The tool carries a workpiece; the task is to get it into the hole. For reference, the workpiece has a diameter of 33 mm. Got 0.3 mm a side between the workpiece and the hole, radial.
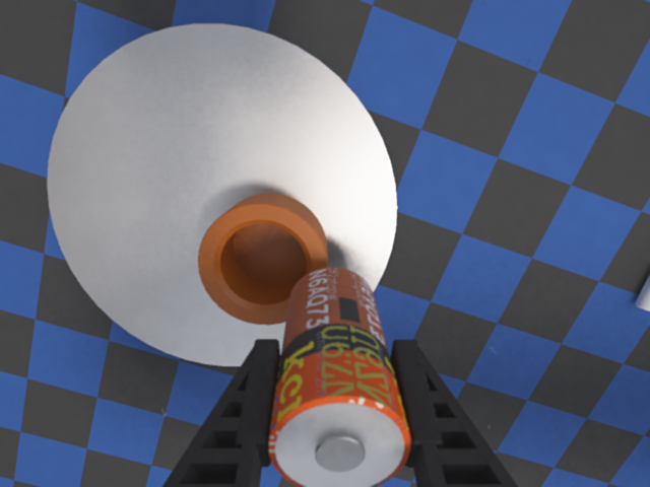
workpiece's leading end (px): (331, 304)
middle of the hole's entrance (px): (262, 267)
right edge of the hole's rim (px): (306, 274)
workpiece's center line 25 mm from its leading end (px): (334, 347)
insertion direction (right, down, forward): [0.00, -0.28, 0.96]
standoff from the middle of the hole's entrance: 3.4 mm
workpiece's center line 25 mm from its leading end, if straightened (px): (333, 339)
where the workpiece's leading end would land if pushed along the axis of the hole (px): (331, 300)

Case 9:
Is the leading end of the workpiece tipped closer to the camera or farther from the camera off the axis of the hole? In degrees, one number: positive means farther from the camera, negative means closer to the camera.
-7

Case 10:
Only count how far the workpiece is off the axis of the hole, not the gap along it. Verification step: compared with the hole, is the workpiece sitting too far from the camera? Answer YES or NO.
YES
